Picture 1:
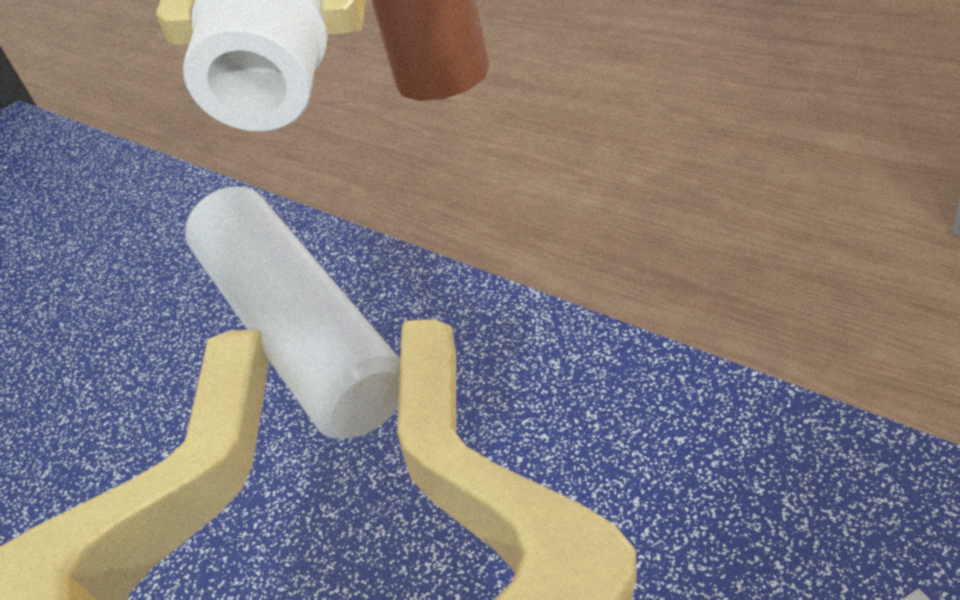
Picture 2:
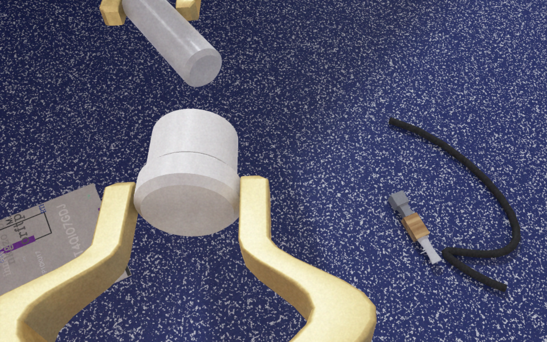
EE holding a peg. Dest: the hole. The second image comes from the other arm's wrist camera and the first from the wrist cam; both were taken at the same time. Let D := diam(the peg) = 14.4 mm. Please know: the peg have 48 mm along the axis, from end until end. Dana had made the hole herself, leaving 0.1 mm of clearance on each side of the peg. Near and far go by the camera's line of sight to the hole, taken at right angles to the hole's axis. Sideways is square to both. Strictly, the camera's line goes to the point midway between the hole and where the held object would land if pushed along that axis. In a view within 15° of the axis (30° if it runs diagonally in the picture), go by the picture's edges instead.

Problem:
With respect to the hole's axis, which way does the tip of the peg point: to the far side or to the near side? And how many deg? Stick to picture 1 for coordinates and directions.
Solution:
19° to the far side
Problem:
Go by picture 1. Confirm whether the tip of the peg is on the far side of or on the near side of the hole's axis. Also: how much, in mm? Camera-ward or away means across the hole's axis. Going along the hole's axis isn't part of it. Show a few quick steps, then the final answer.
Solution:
Picture 1: tip at (224, 220), hole at (247, 83)
Picture 2: tip at (205, 70), hole at (195, 138)
Let g be the gap along the axis, d the offset away from picture 1's camera, and s the offset to the right in picture 1
s ≈ 1.7 mm
In picture 1 it looks 22.6 mm out along the axis: 0.62 g + 0.78 d - 0.01 s = 22.6
In picture 2 it looks 21.9 mm out along the axis: 0.75 g - 0.51 d - 0.43 s = 21.9
Solving: g = 32.4 mm, d = 3.3 mm
Answer: 3.3 mm to the far side
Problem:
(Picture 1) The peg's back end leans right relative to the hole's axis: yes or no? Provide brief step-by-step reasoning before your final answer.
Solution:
Tip at (224, 220)
30 mm back along its center line: (307, 326)
If it were straight, that would be at (189, 367)
The difference has a component of 103.4 px right
At about 7.07 px/mm, that's 103.4 / 7.07 = 14.6 mm
Its back end leans asin(14.6 / 30) = 29° that way, so its tip points left
Answer: Yes
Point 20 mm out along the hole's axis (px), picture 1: (229, 154)
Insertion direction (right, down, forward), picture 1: [-0.02, -0.77, 0.64]
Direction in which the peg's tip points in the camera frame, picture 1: [-0.58, -0.57, 0.58]
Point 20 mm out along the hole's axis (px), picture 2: (201, 88)
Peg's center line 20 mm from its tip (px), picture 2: (175, 38)
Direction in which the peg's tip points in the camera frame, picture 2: [0.58, 0.65, -0.49]
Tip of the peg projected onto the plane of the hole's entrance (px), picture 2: (197, 146)
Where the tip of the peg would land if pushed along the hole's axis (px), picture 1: (253, 99)
